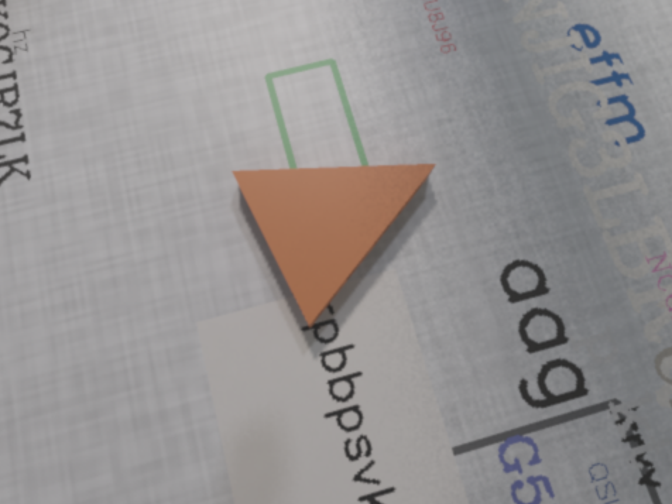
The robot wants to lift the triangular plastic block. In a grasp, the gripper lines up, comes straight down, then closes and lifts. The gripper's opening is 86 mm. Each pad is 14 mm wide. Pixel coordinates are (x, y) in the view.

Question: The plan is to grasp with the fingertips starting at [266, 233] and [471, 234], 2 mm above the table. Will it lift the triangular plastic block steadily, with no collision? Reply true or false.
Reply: false
